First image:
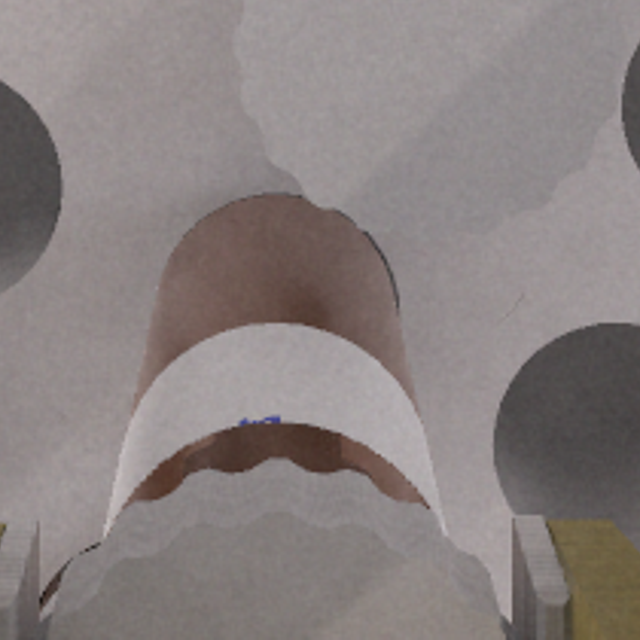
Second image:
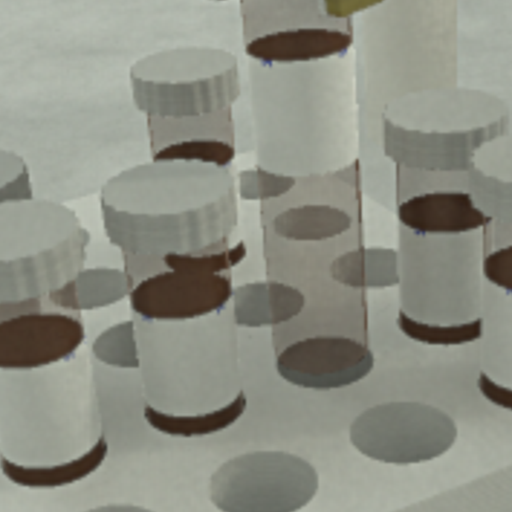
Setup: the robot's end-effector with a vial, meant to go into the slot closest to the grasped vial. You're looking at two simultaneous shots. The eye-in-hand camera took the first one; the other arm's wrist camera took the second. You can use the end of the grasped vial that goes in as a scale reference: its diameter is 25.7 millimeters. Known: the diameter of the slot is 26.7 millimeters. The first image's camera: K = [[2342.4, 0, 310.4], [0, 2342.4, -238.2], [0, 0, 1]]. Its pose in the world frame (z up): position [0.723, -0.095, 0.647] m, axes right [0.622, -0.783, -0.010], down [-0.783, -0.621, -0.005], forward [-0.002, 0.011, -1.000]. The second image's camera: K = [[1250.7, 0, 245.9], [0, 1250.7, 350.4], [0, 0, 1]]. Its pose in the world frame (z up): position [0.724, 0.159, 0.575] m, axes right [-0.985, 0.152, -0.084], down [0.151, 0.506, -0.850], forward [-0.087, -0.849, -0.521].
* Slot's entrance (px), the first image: (277, 316)
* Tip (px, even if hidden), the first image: (275, 313)
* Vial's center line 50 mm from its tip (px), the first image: (275, 454)
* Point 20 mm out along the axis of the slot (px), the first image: (272, 362)
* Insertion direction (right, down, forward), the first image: [0.01, 0.01, 1.00]
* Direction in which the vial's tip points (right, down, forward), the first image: [-0.02, -0.01, 1.00]
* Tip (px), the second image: (321, 351)
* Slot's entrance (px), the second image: (324, 361)
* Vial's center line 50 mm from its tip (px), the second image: (308, 180)
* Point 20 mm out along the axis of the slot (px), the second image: (321, 298)
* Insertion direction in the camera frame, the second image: [0.08, 0.85, 0.52]
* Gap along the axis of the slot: 4 mm
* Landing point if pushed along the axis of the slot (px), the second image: (322, 363)
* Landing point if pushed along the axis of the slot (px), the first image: (276, 304)
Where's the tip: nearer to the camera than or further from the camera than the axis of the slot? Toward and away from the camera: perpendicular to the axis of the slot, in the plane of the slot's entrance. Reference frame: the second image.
Nearer
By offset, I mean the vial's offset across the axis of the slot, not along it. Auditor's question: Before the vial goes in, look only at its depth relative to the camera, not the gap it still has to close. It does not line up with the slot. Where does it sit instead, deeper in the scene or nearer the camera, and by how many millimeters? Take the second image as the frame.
Nearer the camera, 1 mm
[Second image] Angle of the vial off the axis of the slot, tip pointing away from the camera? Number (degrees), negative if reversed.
-1
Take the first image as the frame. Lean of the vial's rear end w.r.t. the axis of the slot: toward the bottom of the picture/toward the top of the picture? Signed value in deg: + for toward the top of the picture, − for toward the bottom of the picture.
-1
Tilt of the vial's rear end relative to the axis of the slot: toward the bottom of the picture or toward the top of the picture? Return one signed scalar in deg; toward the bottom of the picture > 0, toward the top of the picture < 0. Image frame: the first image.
1
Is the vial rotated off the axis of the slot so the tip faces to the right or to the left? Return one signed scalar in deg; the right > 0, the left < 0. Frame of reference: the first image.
-1
